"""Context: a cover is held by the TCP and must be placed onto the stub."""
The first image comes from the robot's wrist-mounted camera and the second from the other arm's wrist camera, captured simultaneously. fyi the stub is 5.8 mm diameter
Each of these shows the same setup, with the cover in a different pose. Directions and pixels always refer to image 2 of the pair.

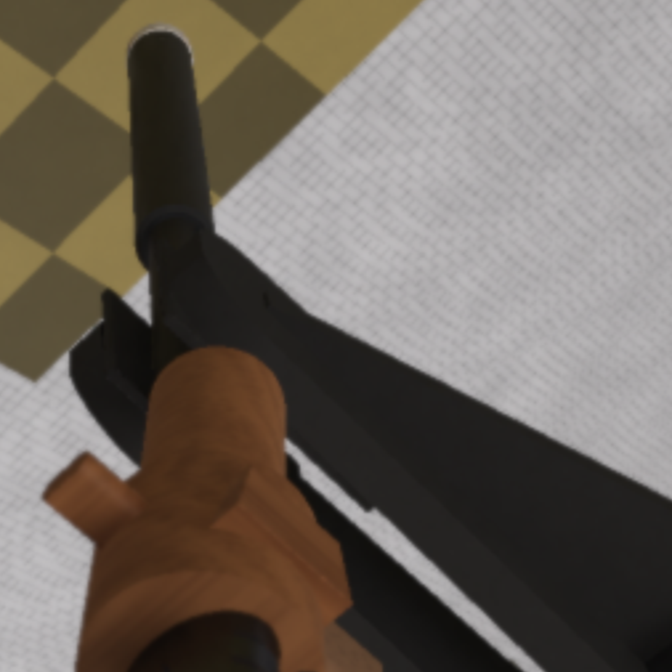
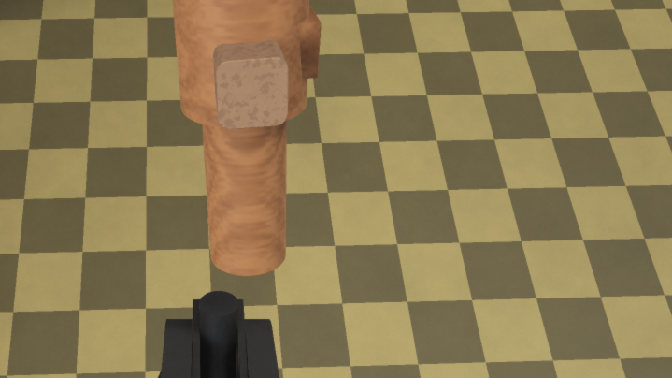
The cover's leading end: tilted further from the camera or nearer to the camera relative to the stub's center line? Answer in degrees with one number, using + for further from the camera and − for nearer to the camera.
-3
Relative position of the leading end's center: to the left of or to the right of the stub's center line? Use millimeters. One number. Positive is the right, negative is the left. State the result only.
4.0
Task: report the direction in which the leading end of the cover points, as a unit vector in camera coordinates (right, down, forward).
[0.06, 0.82, 0.56]
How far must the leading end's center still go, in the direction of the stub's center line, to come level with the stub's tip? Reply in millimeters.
7.3 mm

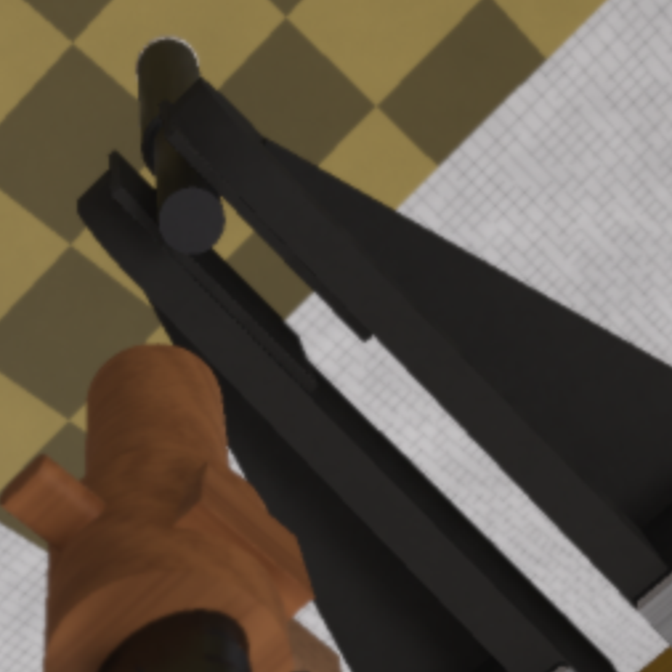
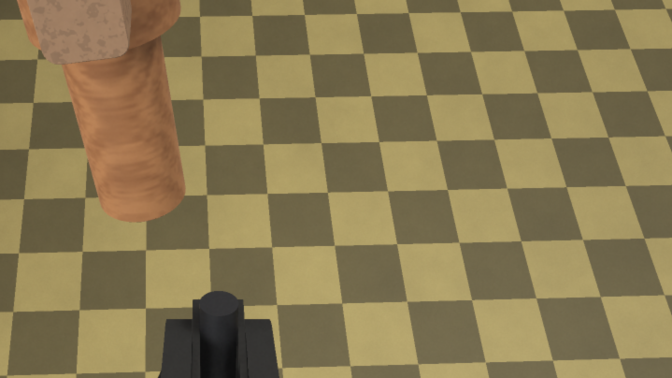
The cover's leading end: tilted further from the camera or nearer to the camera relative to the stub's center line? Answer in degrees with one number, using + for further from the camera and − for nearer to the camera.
7
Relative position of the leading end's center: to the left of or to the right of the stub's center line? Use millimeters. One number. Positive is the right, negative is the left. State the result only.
-9.9
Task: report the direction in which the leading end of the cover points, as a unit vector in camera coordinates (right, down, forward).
[0.11, 0.71, 0.70]
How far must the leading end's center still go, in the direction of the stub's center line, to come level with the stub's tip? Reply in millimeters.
21.4 mm
